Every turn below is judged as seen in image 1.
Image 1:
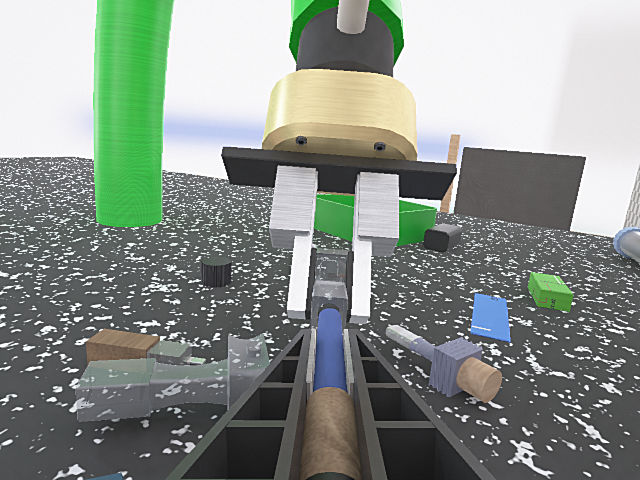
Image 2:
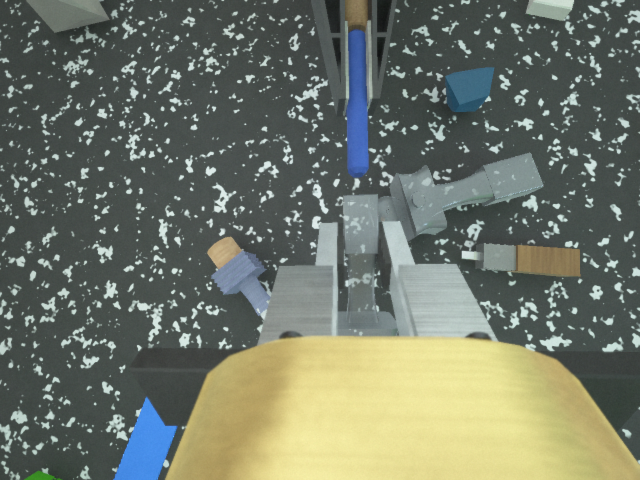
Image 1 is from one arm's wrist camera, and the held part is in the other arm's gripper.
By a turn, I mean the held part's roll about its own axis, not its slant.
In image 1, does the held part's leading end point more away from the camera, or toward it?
toward
